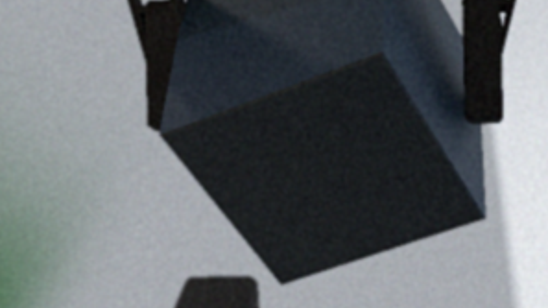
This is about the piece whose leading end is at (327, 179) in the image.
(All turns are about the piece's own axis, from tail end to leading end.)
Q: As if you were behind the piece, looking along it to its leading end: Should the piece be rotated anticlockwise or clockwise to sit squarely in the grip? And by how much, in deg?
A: 23° anticlockwise

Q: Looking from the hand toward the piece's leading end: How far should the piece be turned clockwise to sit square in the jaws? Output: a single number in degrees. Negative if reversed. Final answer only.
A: -23
